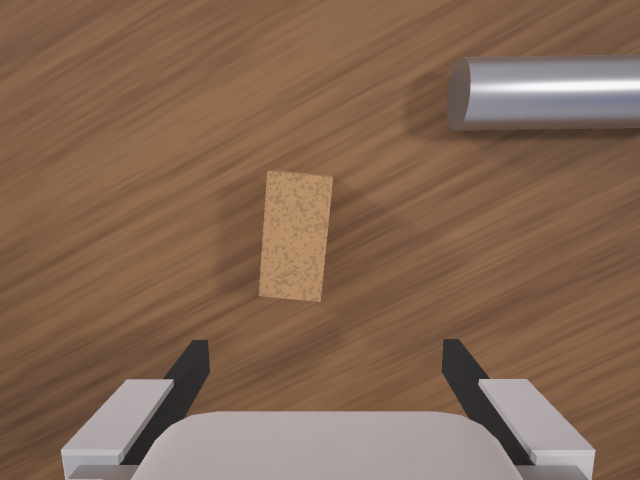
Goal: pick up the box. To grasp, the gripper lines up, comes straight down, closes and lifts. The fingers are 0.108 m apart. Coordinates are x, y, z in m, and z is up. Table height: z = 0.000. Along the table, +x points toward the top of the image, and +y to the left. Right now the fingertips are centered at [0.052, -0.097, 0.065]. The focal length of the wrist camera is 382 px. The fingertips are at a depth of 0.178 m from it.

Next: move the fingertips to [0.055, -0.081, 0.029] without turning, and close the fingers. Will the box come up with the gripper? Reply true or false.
false

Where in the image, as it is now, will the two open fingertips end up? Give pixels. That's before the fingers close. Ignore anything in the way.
[199, 319] and [393, 318]

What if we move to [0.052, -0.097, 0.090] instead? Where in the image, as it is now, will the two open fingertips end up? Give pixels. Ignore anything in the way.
[191, 385] and [461, 384]

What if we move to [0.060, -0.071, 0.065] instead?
[154, 339] and [386, 338]
